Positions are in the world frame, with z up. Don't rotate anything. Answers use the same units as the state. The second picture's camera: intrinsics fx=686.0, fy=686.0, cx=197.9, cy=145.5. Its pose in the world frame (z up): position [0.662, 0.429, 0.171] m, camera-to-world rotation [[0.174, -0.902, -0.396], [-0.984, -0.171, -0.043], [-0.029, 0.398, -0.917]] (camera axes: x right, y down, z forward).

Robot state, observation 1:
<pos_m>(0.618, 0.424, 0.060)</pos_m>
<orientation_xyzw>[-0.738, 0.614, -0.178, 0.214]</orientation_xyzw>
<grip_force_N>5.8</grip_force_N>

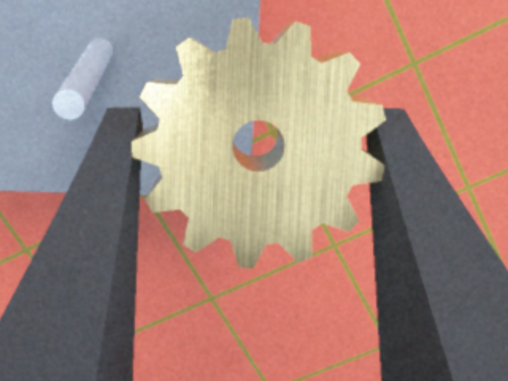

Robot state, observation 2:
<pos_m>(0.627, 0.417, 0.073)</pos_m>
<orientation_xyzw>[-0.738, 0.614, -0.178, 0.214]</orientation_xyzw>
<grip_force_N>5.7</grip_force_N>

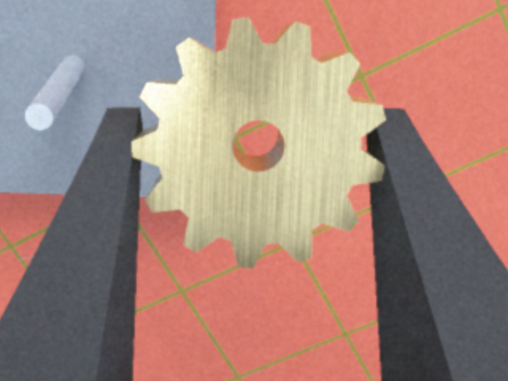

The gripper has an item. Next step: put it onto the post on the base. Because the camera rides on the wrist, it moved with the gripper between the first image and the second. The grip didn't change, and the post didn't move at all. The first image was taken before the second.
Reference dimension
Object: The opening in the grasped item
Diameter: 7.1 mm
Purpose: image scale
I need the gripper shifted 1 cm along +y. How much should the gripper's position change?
(0.000, 0.010, 0.000)
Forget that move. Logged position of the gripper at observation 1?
(0.618, 0.424, 0.060)
